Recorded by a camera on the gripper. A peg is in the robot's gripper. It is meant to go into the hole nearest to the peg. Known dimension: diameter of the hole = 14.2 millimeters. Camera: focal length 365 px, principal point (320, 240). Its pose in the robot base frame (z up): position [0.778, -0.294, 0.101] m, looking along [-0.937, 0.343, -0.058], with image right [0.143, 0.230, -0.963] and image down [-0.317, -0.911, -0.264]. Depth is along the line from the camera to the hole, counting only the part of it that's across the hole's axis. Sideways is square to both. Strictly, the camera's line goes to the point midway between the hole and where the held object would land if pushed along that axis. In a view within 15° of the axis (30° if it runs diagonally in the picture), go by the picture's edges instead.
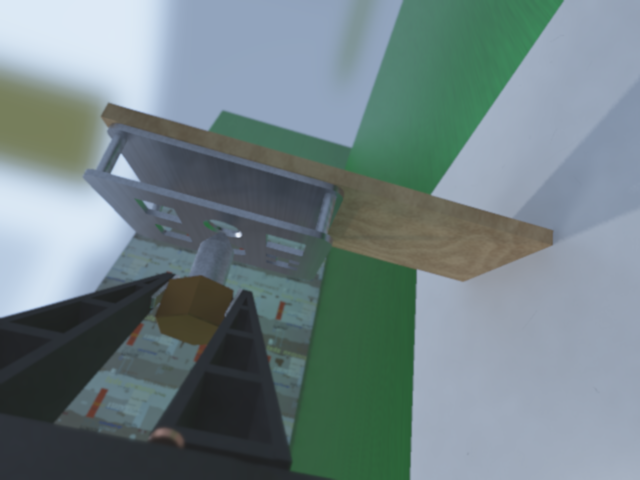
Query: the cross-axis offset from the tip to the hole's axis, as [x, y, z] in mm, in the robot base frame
[2.1, 0.0, 0.1]
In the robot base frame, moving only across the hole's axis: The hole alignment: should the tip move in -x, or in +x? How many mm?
2 mm +x
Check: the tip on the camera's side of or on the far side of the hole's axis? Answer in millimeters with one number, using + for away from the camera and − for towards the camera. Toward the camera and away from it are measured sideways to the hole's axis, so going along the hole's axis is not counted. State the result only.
2
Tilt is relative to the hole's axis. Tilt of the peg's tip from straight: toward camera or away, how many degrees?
Away, 21°
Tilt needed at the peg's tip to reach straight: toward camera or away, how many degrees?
Toward, 21°
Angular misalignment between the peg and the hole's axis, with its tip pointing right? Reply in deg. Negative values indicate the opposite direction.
-1
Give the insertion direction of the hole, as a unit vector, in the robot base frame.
[0.00, 1.00, 0.00]
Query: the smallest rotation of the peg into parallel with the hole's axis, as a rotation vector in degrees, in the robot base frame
[-5, 0, -20]
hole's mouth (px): (222, 228)
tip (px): (222, 234)
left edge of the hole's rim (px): (206, 223)
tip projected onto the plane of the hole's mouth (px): (223, 230)
